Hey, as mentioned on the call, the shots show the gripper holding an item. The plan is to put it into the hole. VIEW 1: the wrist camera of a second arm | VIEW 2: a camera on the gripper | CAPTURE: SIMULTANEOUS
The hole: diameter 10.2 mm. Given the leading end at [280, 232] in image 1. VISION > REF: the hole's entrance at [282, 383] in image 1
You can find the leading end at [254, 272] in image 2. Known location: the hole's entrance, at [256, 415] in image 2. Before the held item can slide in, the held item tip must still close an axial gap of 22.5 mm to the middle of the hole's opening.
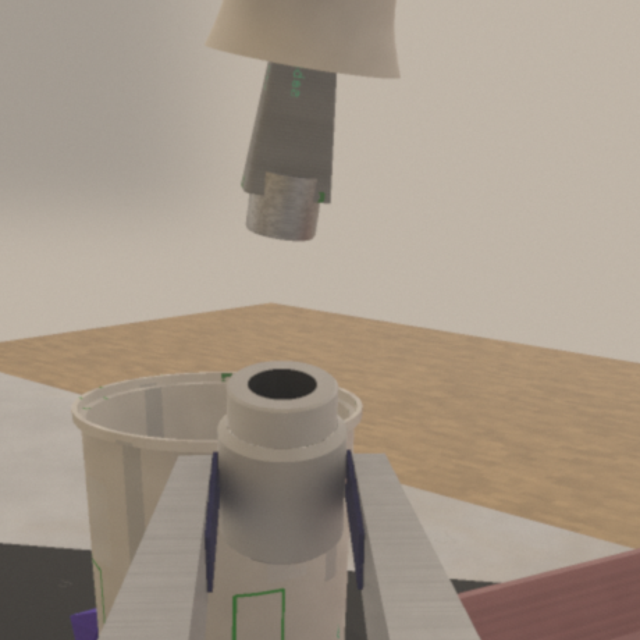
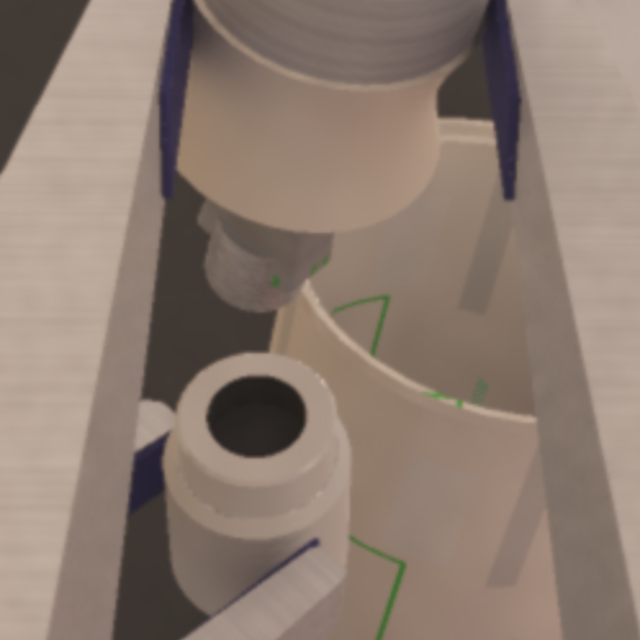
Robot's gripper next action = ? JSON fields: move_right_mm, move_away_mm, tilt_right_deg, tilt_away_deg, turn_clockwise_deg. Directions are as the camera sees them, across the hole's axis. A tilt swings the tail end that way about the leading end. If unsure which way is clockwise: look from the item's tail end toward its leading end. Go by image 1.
{"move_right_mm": 0.3, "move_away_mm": -0.4, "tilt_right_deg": -8, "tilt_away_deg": -7, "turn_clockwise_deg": 0}
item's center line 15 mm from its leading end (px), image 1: [295, 116]
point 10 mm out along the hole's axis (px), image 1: [282, 319]
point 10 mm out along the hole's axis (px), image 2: [255, 356]
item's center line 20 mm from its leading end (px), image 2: [294, 131]
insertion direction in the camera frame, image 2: [-0.05, 0.70, 0.71]
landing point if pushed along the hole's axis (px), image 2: [257, 412]
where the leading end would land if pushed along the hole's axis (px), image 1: [280, 382]
